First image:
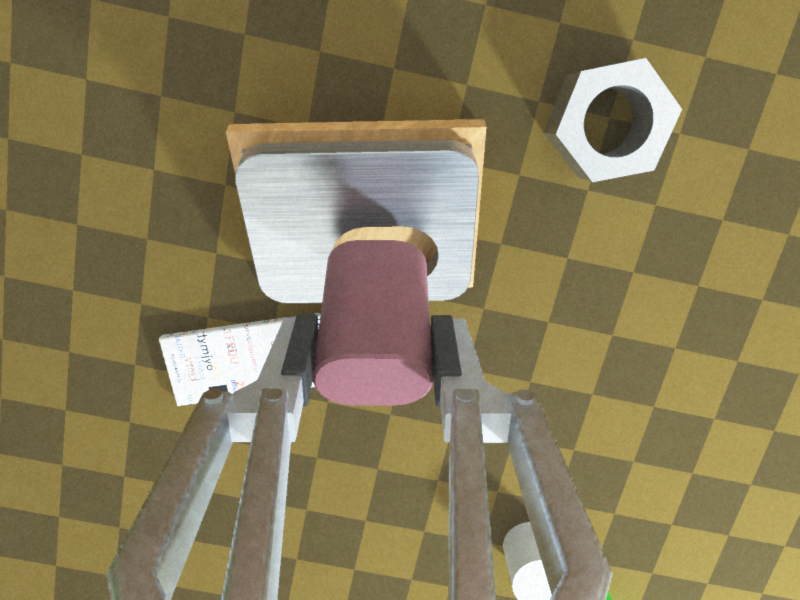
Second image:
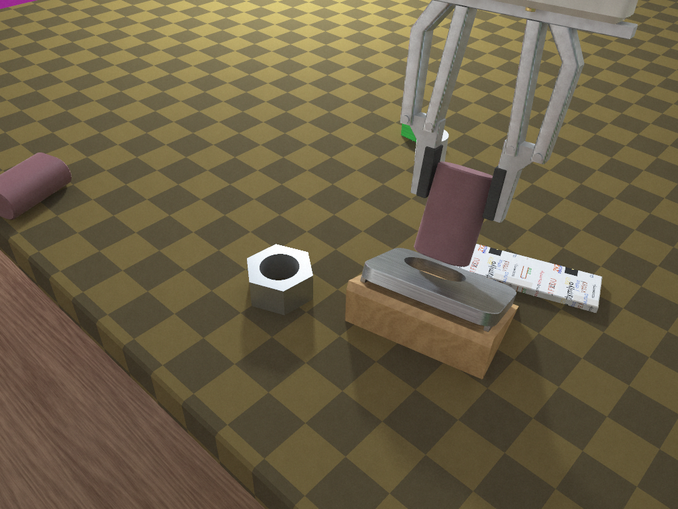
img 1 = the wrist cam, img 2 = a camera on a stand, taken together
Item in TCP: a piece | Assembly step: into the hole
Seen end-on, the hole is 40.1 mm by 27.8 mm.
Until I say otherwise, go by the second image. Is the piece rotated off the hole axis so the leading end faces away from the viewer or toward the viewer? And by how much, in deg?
0 deg
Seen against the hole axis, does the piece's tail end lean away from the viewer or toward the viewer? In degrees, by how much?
0 deg
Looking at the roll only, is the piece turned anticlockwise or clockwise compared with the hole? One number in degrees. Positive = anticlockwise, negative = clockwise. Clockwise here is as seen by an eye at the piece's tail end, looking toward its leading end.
-2
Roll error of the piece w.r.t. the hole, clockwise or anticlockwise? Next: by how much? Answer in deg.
2 deg clockwise
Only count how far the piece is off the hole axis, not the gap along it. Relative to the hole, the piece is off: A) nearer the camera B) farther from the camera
A
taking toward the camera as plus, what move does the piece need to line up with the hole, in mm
-5 mm
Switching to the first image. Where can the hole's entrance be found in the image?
(385, 257)
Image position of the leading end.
(376, 264)
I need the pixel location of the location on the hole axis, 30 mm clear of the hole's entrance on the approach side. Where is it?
(384, 312)
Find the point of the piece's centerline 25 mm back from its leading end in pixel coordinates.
(375, 312)
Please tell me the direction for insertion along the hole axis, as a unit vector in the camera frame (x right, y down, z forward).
[-0.01, -0.67, 0.74]
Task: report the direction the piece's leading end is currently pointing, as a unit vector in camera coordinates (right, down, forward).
[-0.01, -0.68, 0.73]
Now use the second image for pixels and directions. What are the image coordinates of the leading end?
(441, 256)
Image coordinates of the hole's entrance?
(434, 268)
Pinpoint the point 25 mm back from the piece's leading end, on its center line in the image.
(453, 217)
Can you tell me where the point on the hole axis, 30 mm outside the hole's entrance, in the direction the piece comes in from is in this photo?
(448, 223)
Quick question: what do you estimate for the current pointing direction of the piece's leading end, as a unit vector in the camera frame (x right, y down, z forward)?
[-0.24, 0.93, 0.28]
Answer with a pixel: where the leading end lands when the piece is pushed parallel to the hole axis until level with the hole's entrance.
(436, 271)
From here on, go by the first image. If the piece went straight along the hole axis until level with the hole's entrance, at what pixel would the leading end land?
(377, 247)
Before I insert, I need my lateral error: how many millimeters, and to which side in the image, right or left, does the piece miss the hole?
3 mm, left
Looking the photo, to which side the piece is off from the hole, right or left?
Left
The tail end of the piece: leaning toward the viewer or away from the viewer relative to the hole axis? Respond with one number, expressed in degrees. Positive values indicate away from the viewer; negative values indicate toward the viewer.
0
